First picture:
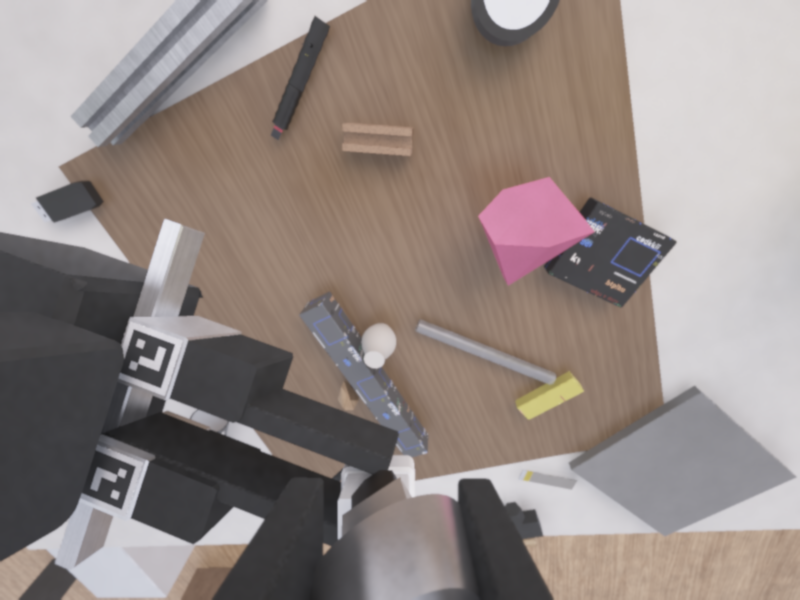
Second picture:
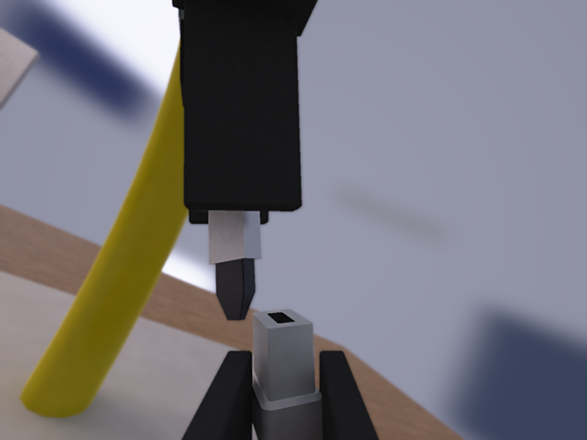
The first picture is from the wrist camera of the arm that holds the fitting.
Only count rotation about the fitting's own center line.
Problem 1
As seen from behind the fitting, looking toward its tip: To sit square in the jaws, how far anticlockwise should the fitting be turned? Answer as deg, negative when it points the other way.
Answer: -31
